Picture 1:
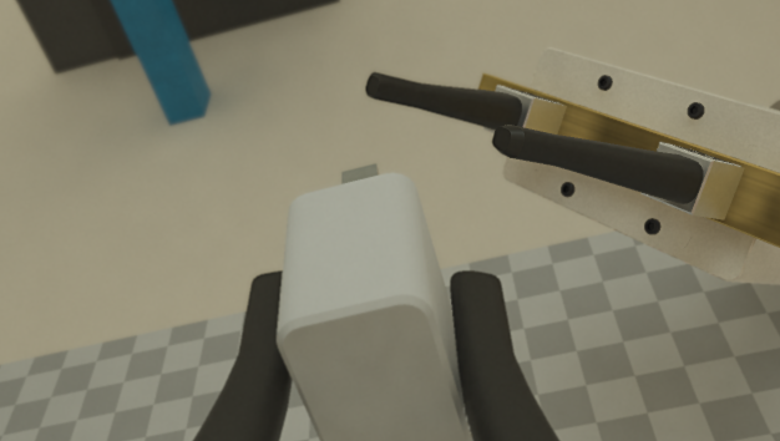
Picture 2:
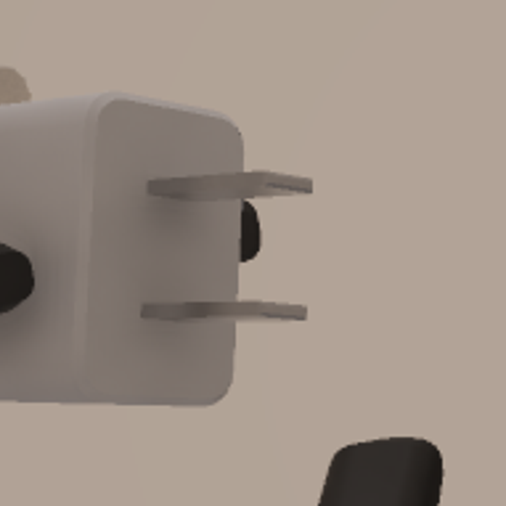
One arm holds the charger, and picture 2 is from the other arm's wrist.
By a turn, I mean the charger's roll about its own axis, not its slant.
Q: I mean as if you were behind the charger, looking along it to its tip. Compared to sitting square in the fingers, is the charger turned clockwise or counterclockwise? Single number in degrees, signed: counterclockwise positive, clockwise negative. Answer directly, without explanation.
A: +15

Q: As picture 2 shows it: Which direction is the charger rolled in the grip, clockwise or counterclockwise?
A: Clockwise

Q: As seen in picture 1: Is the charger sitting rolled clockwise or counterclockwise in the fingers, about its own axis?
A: Counterclockwise

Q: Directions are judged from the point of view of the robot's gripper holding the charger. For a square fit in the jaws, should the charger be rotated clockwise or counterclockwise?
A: Clockwise
